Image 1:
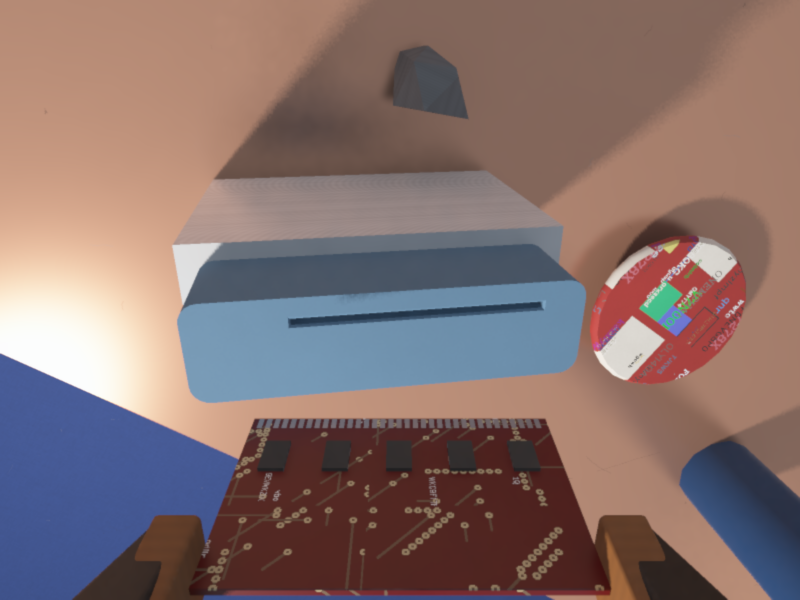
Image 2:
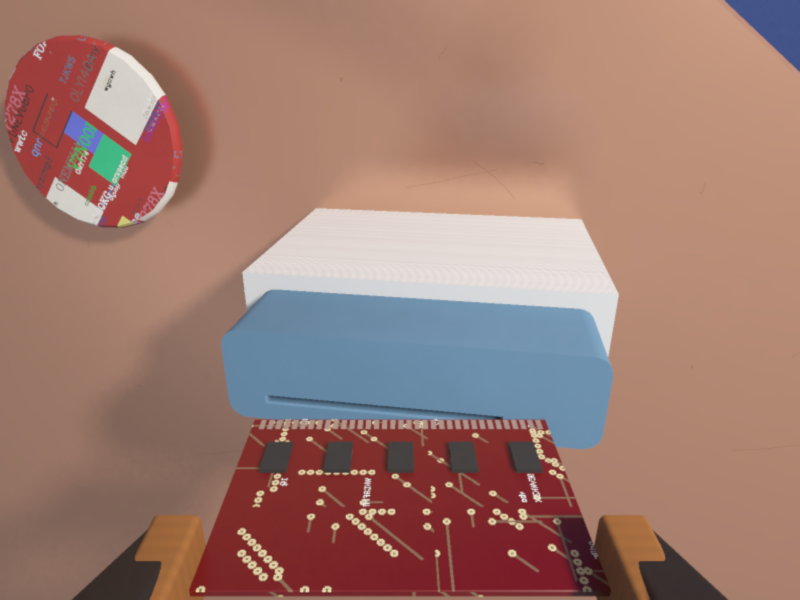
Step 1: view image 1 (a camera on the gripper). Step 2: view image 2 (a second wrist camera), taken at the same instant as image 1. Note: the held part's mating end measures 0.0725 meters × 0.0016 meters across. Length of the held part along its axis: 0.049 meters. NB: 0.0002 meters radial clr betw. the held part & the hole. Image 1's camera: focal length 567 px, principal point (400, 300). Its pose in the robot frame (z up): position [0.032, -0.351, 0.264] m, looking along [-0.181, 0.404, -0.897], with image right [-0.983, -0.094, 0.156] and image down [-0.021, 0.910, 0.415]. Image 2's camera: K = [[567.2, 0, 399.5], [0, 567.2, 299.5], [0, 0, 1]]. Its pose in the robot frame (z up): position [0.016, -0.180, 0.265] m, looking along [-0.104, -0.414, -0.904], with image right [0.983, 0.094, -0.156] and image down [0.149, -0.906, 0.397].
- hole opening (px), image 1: (421, 313)
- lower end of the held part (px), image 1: (399, 420)
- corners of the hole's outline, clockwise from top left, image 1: (294, 319), (540, 302), (539, 308), (295, 325)
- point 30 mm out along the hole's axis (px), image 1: (445, 369)
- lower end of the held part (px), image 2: (399, 421)
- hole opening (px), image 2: (380, 409)
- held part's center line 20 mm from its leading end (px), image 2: (399, 477)
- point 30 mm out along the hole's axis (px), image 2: (358, 476)
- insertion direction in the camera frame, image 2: [0.16, -0.40, 0.90]
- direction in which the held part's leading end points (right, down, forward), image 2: [0.00, -0.41, 0.91]
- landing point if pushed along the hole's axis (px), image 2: (414, 367)
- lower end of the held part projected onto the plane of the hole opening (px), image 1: (385, 365)
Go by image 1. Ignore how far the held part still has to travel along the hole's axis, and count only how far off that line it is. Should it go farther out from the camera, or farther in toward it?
Farther in toward the camera, 12.4 mm.
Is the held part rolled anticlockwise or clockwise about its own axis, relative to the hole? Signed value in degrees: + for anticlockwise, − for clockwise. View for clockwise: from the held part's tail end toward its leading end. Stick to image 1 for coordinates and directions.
0
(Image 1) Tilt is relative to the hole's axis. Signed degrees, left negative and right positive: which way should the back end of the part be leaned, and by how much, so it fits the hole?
+8°
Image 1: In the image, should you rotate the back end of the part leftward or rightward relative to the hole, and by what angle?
Rightward, 8°
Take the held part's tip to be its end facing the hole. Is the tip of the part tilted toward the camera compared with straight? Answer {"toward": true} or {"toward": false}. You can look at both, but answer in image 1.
{"toward": false}
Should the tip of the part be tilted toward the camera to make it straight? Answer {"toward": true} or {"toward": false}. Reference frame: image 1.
{"toward": true}
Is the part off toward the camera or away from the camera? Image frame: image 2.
toward the camera
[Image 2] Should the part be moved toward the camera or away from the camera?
away from the camera
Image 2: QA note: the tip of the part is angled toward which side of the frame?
Left
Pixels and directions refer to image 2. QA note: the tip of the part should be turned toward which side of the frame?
Right
